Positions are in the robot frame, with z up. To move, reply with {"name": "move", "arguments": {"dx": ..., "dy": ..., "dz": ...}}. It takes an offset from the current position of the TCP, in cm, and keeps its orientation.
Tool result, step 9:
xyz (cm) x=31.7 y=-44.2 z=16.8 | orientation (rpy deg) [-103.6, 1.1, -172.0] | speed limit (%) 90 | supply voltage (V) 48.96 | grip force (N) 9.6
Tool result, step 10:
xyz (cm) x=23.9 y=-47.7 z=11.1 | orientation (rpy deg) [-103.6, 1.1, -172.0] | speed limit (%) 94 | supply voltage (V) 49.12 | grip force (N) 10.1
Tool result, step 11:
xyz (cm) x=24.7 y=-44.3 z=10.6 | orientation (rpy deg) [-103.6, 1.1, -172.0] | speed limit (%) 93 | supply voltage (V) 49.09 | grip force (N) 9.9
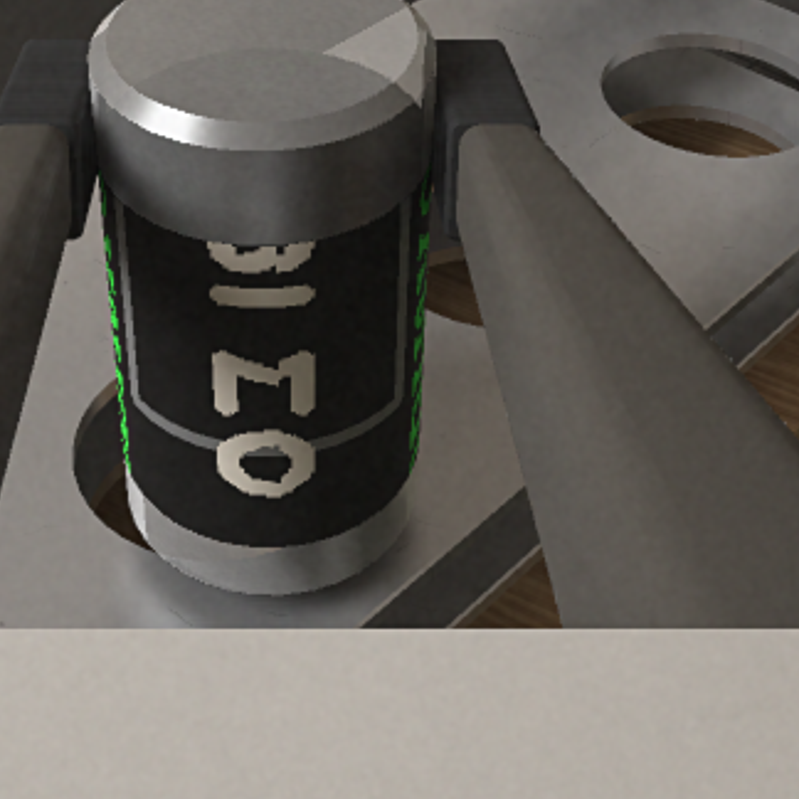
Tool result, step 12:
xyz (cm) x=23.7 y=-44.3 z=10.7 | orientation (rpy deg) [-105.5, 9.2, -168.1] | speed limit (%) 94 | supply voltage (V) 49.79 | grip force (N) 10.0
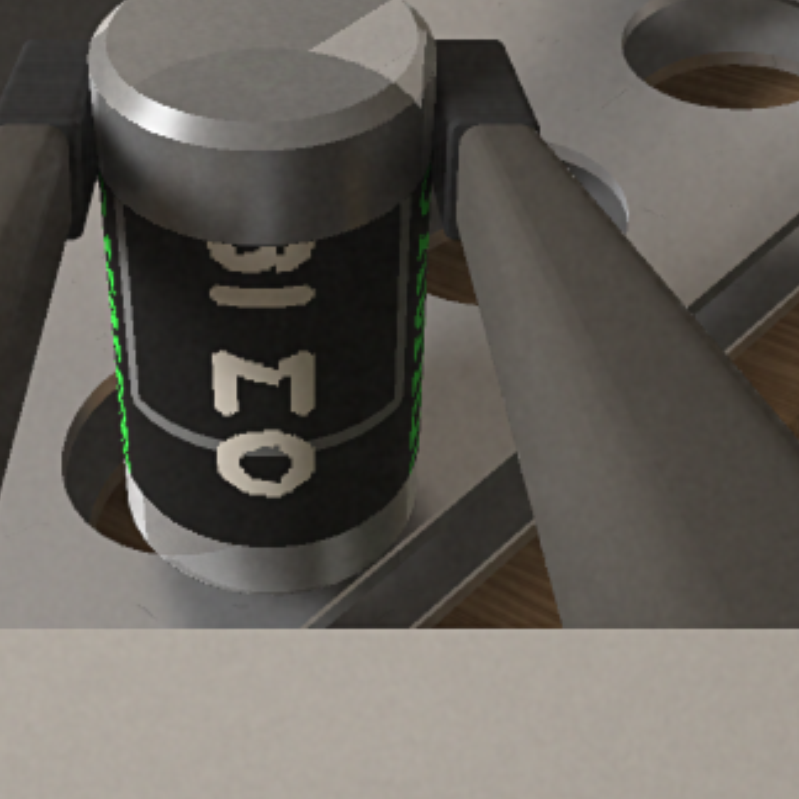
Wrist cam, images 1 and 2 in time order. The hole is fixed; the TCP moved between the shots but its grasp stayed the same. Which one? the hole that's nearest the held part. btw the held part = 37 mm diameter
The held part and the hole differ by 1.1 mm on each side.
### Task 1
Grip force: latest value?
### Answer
10.0 N
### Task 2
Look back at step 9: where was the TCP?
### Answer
x=31.7 y=-44.2 z=16.8
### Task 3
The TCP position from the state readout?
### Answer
x=23.7 y=-44.3 z=10.7
